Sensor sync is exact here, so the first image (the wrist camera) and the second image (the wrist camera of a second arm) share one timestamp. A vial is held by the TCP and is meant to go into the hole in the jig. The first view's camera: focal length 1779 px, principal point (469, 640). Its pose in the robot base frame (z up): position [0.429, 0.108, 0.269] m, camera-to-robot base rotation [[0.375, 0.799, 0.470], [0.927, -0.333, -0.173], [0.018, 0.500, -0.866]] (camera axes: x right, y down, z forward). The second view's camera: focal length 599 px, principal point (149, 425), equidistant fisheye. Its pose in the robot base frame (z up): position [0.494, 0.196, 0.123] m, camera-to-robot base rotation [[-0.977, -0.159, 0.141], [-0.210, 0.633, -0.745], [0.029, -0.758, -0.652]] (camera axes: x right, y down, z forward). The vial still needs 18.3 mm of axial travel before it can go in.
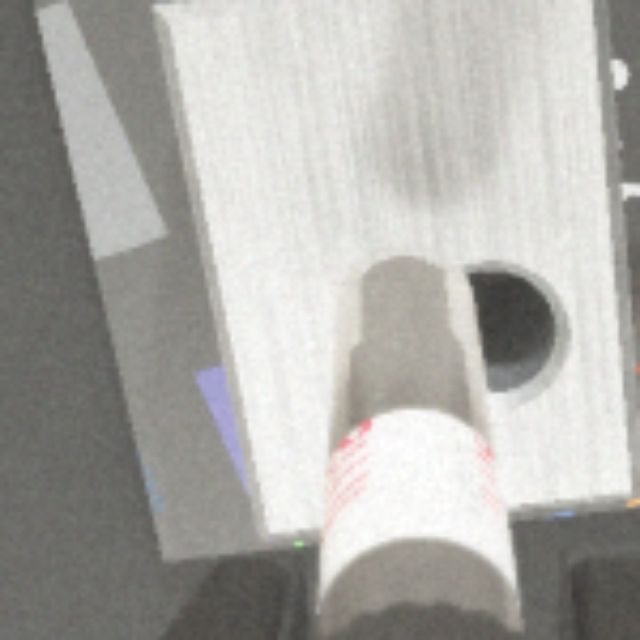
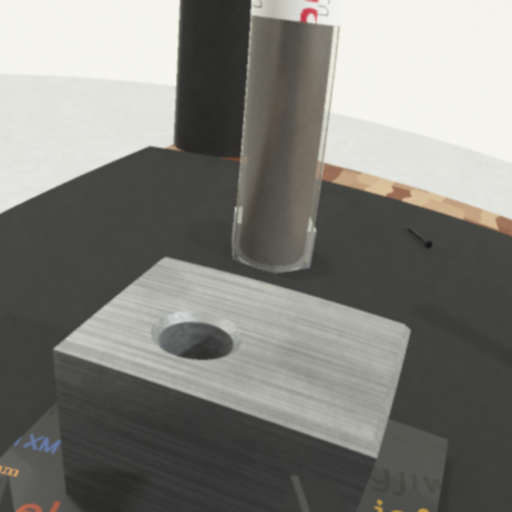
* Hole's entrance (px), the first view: (491, 337)
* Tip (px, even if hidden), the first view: (405, 309)
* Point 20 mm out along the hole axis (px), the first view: (496, 398)
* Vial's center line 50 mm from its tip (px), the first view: (413, 495)
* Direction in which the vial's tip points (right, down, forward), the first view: [-0.05, -0.50, 0.87]
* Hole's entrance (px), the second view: (196, 334)
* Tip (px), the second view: (270, 256)
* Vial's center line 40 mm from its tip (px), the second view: (291, 67)
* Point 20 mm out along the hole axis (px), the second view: (203, 250)
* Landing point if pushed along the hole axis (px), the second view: (259, 329)
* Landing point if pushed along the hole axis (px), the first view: (406, 258)
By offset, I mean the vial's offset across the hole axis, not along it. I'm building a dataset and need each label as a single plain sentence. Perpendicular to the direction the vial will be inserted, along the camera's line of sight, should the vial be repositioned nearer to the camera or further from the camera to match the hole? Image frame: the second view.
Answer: It should be repositioned nearer to the camera.
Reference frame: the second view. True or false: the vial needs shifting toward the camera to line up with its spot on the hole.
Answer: True
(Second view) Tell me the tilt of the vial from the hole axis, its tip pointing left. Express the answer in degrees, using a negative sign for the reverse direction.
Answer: -0.6
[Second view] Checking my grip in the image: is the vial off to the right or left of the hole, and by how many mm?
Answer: Right, 13.8 mm
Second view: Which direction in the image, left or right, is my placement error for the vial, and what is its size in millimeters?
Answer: Right, 13.8 mm
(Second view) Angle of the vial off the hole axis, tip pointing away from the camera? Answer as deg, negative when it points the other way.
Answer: 1.5
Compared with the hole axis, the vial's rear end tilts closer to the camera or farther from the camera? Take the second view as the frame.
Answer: Closer
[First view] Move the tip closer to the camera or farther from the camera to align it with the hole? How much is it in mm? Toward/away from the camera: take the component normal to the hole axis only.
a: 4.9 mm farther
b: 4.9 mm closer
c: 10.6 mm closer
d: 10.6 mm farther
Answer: d
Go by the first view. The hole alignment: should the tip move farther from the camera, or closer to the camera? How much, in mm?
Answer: Farther, 10.6 mm
